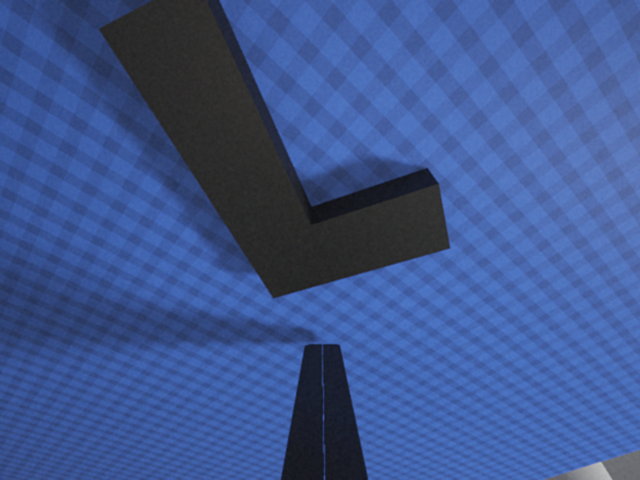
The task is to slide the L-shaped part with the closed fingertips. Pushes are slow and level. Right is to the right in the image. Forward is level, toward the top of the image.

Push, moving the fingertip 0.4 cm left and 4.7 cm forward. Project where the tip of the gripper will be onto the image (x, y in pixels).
[308, 251]

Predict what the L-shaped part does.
It slides along with almost no turn.
